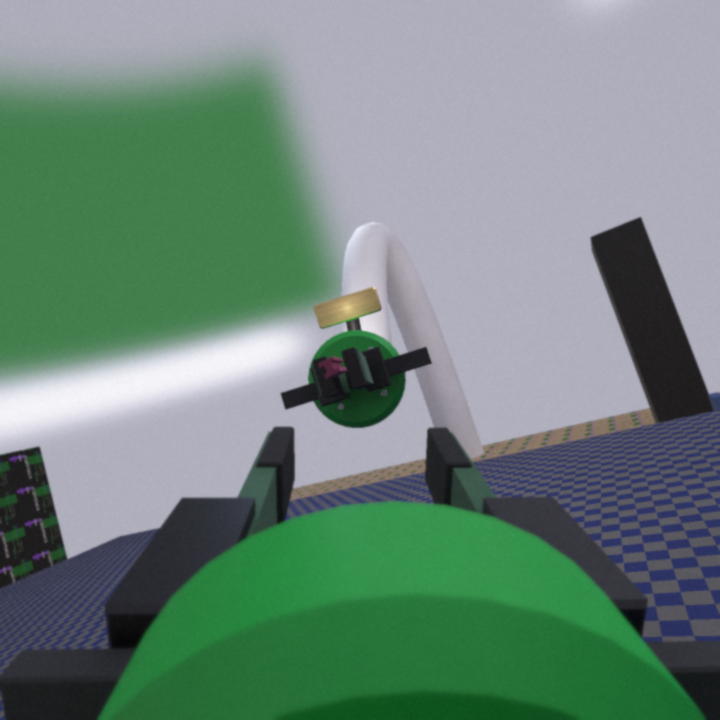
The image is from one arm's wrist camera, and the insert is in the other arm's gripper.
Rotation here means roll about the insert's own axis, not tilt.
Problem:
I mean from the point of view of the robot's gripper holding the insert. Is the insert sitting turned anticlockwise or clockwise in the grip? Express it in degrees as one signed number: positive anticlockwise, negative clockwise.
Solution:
-11

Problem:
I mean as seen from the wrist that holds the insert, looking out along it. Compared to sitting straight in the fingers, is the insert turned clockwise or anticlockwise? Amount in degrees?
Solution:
Clockwise, 11 degrees

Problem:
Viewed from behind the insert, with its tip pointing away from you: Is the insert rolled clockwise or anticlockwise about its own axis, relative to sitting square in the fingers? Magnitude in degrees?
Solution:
Clockwise, 11 degrees

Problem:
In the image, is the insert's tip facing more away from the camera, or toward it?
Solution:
Toward
